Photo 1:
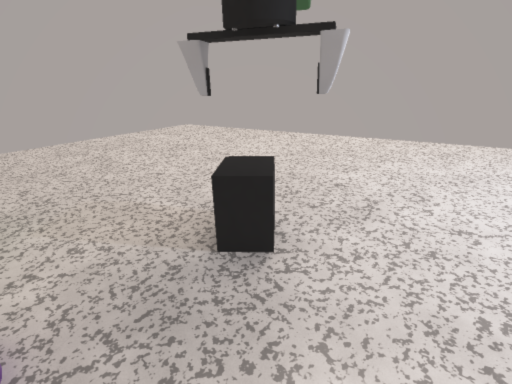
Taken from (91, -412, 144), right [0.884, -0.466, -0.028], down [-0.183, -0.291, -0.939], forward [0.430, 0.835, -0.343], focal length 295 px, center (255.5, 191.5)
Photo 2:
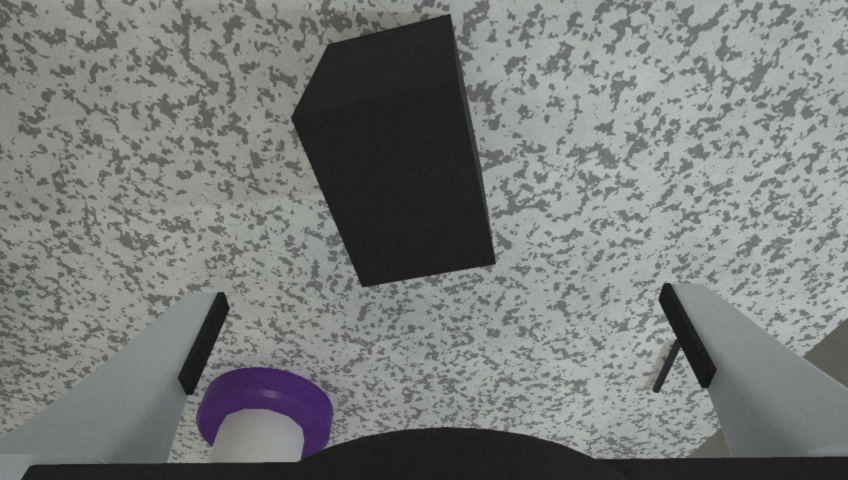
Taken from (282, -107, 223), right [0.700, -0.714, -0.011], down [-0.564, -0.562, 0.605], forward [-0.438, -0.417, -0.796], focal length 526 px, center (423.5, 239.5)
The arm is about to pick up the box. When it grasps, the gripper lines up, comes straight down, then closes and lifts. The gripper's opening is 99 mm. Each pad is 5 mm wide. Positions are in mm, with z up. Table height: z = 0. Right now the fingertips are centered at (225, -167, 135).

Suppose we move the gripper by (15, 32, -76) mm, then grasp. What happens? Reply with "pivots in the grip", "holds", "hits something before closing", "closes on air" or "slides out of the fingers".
closes on air

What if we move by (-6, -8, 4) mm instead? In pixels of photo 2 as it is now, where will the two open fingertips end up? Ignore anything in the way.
(237, 342) and (660, 335)

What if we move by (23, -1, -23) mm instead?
(308, 191) and (713, 180)

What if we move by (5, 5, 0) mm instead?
(221, 277) and (669, 267)

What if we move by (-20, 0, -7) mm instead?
(195, 319) and (580, 312)
